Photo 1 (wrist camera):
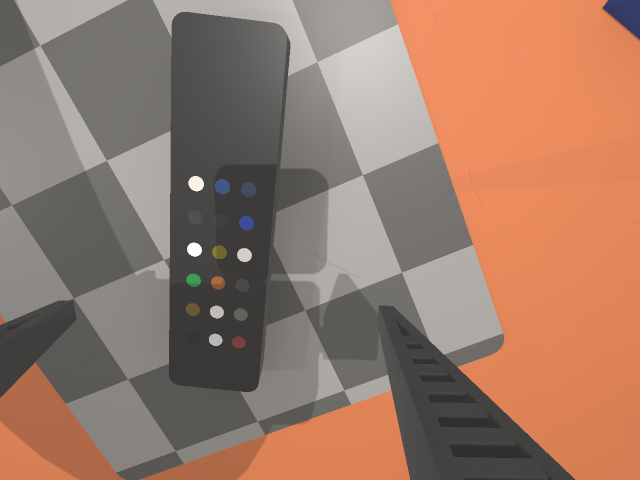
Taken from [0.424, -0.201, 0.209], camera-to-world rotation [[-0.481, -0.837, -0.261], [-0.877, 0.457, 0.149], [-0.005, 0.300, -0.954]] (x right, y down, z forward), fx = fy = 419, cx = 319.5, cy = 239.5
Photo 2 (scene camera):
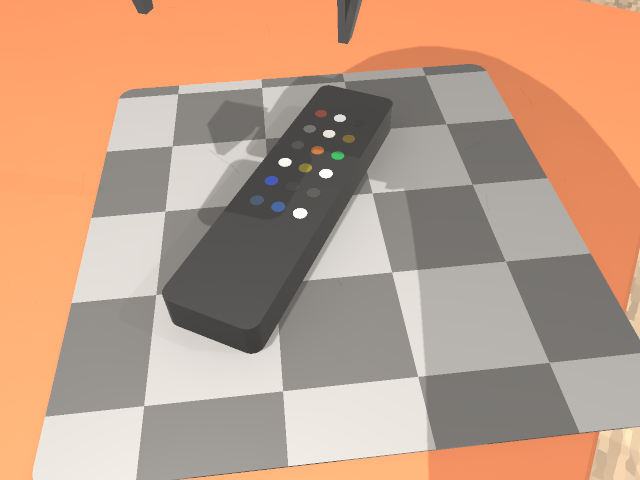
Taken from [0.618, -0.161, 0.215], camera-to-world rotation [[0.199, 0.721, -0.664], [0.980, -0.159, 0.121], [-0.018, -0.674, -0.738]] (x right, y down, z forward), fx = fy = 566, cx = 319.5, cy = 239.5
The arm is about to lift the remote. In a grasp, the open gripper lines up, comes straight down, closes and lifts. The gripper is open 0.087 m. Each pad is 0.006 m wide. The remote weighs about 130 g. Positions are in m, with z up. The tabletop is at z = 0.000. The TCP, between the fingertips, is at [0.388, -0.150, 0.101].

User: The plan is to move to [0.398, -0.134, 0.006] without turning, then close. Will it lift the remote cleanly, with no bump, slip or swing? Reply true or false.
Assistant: true

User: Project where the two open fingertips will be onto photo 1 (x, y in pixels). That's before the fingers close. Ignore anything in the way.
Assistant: [142, 221] and [315, 224]
